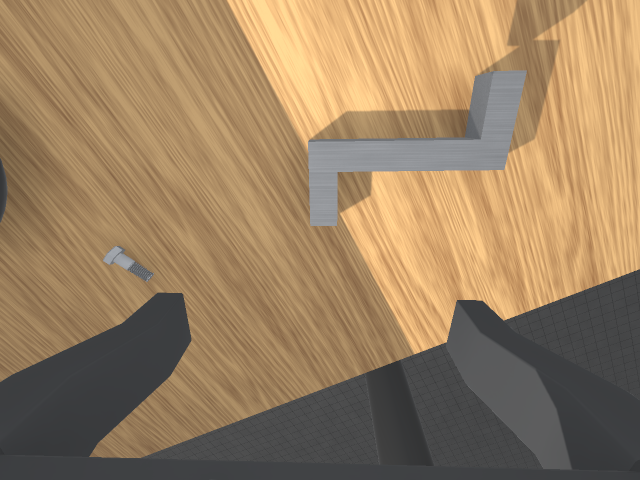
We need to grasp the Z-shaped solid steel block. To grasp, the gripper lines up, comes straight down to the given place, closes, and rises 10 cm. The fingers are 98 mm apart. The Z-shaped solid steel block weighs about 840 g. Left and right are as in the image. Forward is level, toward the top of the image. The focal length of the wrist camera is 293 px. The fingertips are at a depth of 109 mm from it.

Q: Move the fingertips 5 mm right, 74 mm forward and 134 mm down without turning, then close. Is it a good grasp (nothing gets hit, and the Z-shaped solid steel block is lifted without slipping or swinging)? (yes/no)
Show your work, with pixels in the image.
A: Open fingertips: (258, 109) and (399, 112)
Their height above the table: 11 mm
Way in: clear.
Between the pads: nothing. They close 7 mm to the side of it.
Answer: no

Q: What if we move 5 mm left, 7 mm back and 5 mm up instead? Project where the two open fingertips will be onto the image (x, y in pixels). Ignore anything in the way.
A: (171, 342) and (440, 349)

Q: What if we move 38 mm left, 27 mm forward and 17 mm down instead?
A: (98, 233) and (348, 239)
